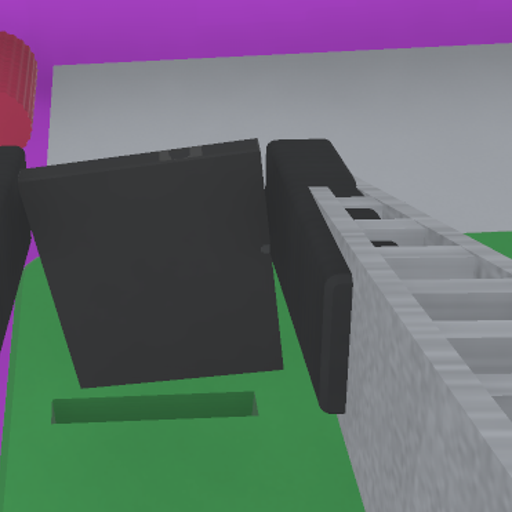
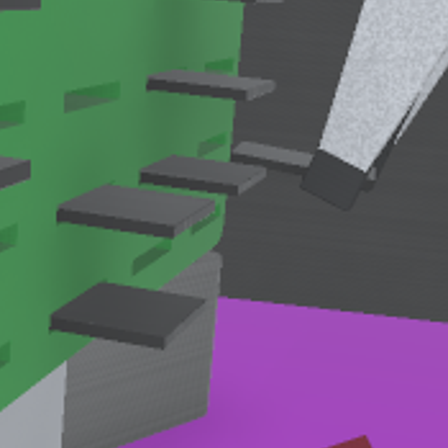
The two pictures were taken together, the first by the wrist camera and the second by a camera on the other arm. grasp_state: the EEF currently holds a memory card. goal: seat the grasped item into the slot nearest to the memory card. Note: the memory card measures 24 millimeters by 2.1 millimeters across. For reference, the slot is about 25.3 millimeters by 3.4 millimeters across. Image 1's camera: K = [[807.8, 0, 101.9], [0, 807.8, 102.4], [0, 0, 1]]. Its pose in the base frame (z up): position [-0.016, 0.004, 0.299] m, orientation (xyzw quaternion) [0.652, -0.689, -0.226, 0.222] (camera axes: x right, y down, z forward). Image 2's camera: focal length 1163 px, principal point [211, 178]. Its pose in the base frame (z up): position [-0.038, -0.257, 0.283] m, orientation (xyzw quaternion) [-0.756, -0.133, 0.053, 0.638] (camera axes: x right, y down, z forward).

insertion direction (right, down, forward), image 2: [-0.96, -0.13, 0.25]
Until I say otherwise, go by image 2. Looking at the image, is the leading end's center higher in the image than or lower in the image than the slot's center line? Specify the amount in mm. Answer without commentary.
0.8 mm lower
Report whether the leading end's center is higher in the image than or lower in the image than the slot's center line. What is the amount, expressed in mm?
0.8 mm lower
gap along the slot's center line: 6.4 mm
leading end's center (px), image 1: [180, 373]
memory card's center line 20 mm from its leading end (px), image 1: [154, 249]
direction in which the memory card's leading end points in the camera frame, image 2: [-0.98, -0.19, 0.10]
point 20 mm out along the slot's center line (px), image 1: [151, 302]
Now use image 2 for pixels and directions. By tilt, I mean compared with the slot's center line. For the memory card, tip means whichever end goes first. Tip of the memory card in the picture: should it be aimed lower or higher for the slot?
lower
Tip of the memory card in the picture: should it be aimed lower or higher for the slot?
lower
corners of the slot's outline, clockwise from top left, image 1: [52, 399], [254, 391], [258, 415], [51, 424]
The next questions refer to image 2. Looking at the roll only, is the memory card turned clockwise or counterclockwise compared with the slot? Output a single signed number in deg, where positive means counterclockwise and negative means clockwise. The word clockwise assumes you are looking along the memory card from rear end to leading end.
-2.2
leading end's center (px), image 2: [235, 150]
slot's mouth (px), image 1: [153, 407]
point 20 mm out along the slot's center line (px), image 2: [296, 155]
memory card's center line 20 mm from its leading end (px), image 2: [322, 167]
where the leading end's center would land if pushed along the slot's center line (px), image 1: [180, 404]
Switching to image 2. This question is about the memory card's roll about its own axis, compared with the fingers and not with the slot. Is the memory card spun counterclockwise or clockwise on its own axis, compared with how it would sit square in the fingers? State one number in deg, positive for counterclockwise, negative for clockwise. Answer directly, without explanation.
-0.3
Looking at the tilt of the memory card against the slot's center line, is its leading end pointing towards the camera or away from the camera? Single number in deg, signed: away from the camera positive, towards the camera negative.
-8.5
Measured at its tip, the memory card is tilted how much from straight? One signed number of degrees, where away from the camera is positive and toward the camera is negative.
-8.5°
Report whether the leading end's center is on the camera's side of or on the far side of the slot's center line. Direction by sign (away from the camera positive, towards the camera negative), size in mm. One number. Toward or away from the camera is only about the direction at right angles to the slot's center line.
-3.2
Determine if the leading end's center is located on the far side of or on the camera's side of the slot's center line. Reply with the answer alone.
camera's side
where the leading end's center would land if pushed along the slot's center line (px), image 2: [208, 147]
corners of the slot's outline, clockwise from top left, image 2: [198, 143], [227, 130], [226, 144], [196, 158]
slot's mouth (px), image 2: [212, 144]
